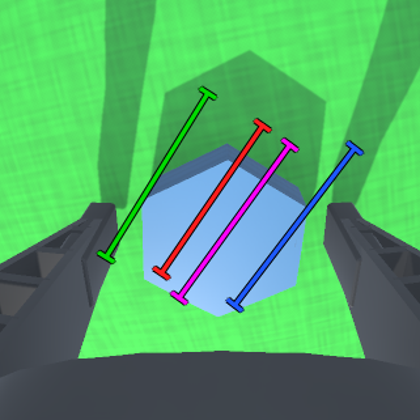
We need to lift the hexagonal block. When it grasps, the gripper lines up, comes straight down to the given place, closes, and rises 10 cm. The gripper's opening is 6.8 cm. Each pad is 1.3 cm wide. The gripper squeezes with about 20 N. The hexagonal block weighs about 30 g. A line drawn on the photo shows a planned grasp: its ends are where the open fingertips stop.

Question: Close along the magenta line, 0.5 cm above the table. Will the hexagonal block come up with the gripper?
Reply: Yes
